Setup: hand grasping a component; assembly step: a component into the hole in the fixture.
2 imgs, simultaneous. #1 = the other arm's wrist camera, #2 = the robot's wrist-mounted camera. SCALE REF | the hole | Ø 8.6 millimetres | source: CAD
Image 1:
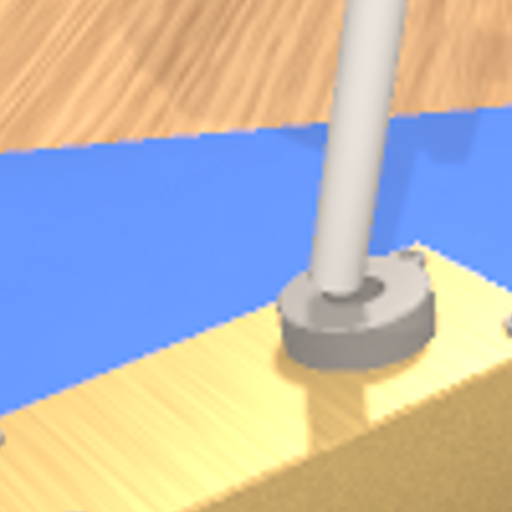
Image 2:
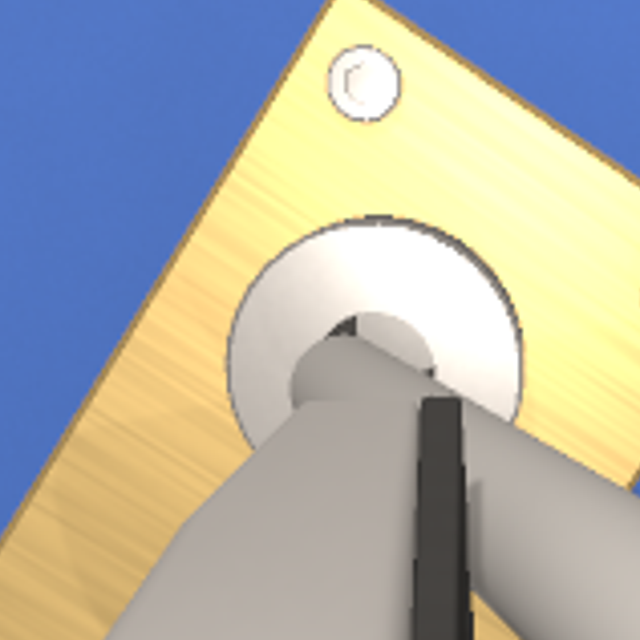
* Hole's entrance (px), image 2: [374, 372]
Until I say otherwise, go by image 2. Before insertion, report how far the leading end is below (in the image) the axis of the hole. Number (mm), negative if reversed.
0.8
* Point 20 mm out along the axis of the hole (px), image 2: [344, 418]
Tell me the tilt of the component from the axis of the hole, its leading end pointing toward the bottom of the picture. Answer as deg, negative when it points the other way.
0
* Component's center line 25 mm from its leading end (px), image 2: [425, 451]
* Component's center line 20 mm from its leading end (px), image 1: [355, 148]
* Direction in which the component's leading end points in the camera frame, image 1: [-0.15, 0.80, 0.58]
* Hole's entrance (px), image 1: [354, 290]
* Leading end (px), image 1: [335, 278]
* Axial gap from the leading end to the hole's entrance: 2.2 mm
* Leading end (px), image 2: [343, 388]
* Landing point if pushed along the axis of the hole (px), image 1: [338, 292]
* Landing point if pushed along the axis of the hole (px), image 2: [346, 384]
